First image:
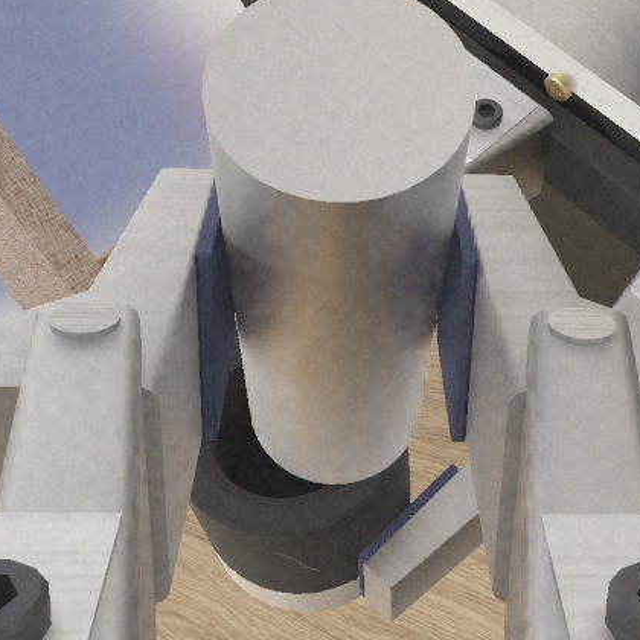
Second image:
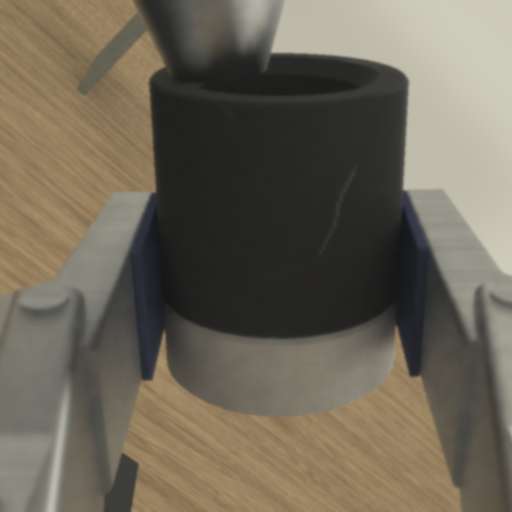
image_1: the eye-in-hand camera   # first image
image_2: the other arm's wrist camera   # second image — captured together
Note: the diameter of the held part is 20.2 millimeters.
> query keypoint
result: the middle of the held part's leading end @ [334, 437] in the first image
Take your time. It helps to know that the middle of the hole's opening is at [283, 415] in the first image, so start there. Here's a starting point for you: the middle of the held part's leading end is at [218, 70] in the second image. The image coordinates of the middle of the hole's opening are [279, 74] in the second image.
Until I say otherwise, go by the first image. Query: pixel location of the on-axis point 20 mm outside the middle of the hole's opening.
[264, 349]
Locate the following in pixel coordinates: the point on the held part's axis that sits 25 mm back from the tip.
[336, 358]
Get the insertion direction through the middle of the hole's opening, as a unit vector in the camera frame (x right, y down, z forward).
[0.02, 0.49, 0.87]
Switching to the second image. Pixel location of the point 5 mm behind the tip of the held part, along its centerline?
[214, 28]
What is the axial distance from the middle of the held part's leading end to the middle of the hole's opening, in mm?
0.9 mm
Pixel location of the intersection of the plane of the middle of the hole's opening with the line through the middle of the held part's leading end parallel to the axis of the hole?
[218, 77]
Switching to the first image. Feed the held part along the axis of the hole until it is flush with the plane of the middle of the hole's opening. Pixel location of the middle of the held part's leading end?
[335, 440]
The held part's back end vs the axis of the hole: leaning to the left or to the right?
Right
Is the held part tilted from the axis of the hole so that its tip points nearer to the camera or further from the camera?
Further
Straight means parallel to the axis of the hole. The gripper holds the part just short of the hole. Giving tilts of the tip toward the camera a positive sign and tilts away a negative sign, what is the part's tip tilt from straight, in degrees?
-2°
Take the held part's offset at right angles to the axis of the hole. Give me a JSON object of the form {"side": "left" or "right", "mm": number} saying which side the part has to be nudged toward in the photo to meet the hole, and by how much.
{"side": "left", "mm": 5.6}
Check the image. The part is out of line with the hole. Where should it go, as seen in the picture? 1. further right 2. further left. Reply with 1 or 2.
2
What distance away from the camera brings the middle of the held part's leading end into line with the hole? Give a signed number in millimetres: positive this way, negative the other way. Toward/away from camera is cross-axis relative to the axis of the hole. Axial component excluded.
5.1
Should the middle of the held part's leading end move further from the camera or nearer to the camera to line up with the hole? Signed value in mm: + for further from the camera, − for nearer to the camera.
5.1
